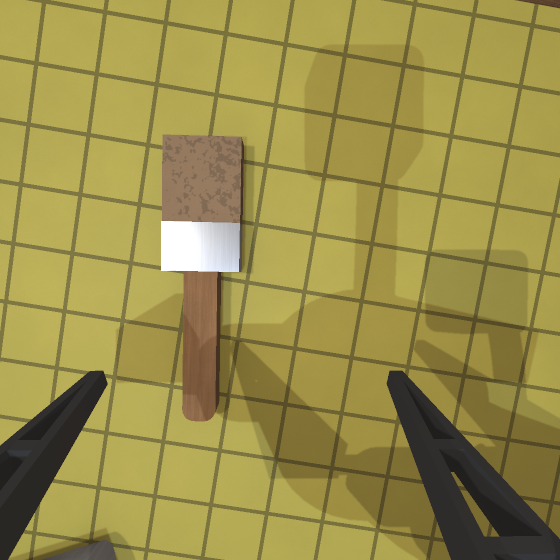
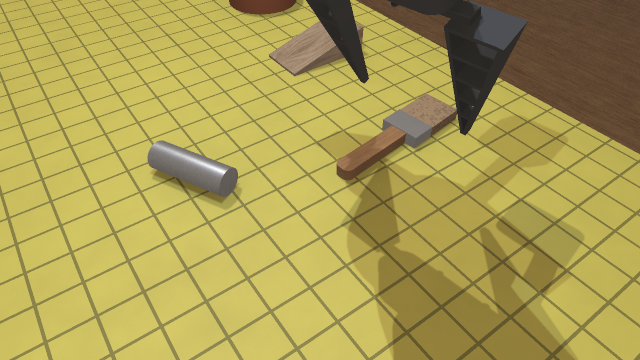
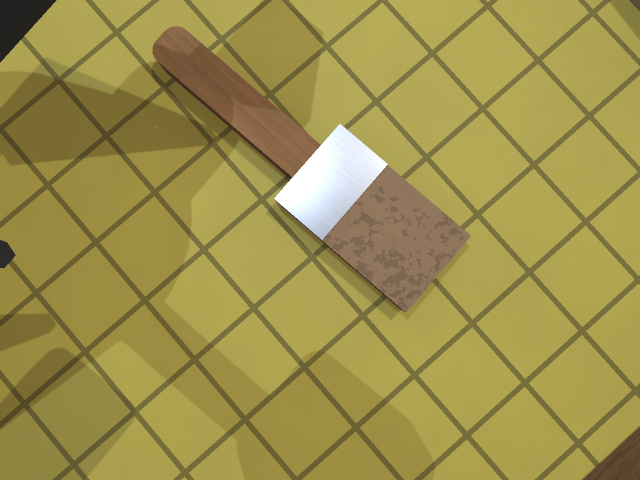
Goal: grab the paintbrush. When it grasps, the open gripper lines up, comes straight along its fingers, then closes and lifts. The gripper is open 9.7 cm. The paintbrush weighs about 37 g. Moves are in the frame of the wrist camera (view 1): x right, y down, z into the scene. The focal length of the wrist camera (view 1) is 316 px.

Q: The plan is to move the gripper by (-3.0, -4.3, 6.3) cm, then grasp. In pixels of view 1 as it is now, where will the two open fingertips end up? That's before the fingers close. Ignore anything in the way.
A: (114, 262) and (293, 262)

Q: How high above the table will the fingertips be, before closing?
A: 0.9 cm

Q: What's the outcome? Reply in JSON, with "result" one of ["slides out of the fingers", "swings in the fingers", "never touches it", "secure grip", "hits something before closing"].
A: {"result": "secure grip"}

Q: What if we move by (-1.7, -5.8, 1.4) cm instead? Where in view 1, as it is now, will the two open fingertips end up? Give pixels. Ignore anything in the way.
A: (81, 217) and (331, 218)

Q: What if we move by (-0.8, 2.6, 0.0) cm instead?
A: (82, 452) and (365, 451)

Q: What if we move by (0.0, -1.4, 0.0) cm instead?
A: (105, 336) and (387, 337)

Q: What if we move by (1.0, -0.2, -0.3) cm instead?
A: (130, 374) and (420, 373)
